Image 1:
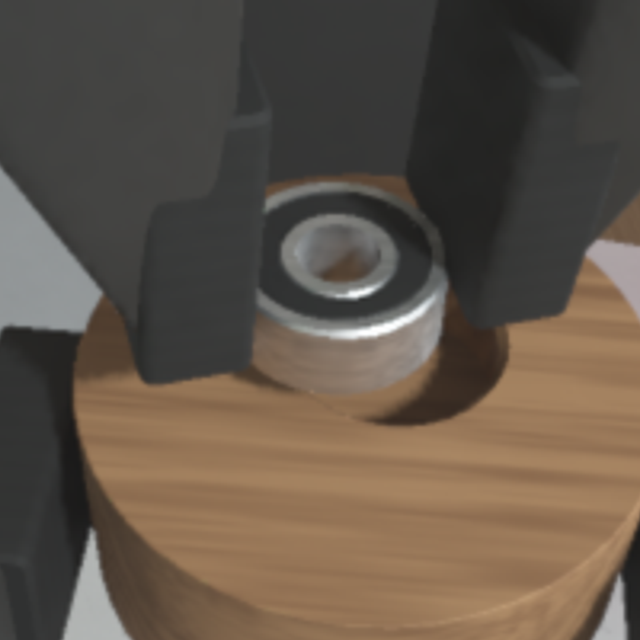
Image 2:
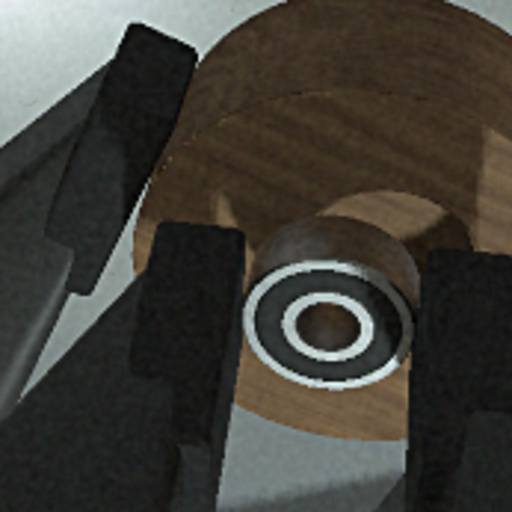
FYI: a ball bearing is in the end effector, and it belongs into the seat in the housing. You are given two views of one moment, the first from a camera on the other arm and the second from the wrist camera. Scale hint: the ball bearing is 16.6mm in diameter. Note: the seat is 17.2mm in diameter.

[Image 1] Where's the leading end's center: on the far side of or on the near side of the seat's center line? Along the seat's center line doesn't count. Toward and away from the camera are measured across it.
Near side
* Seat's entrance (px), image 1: (394, 336)
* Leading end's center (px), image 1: (335, 314)
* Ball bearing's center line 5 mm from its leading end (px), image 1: (337, 268)
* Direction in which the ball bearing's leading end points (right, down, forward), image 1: [-0.06, 0.66, 0.75]
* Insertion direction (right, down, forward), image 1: [-0.06, 0.65, 0.76]
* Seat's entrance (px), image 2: (388, 264)
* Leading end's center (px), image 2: (334, 282)
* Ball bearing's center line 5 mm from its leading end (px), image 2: (329, 316)
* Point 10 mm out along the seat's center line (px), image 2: (381, 332)
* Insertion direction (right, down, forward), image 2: [0.09, -0.60, 0.79]
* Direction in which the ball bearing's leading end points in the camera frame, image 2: [0.08, -0.59, 0.80]
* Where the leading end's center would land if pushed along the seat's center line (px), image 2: (338, 257)
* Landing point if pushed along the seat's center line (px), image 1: (333, 347)

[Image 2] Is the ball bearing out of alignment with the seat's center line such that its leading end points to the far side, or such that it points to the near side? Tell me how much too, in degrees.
Far side, 1 degree

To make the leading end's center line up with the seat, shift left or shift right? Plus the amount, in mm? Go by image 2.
Right, 5.1 mm
